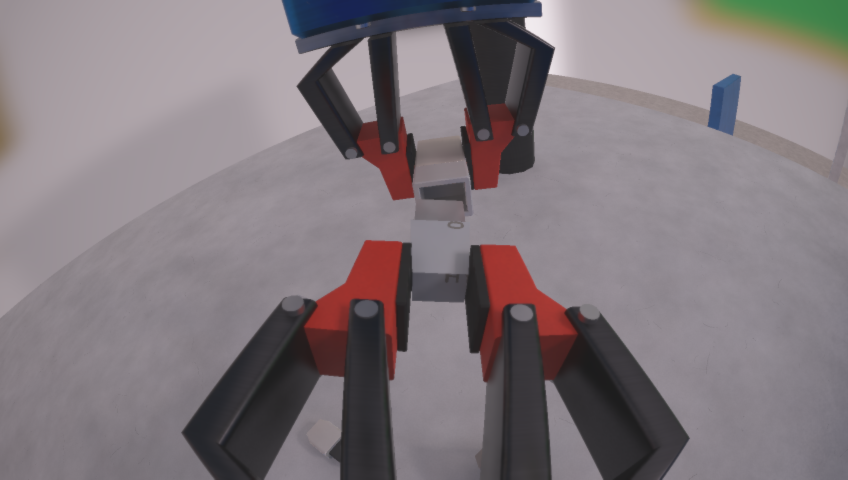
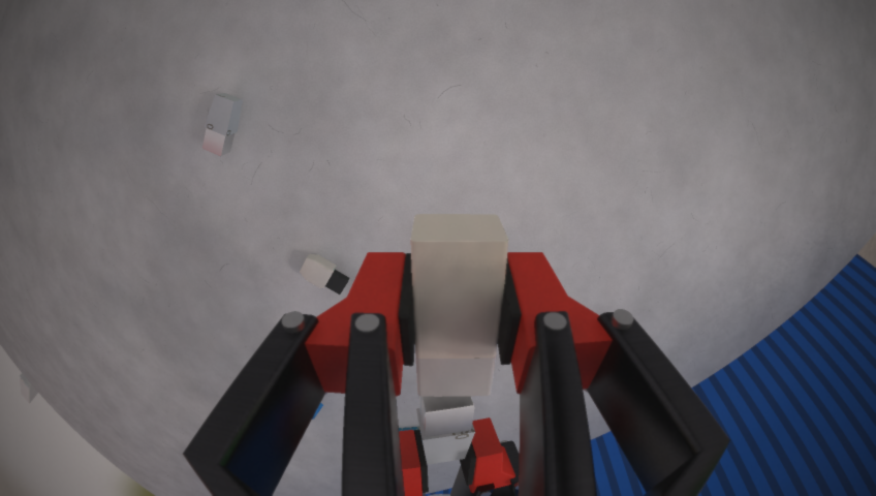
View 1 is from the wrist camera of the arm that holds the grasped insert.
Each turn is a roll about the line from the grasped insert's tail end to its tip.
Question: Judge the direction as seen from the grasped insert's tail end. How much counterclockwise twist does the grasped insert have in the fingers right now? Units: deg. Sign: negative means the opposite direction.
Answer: 0
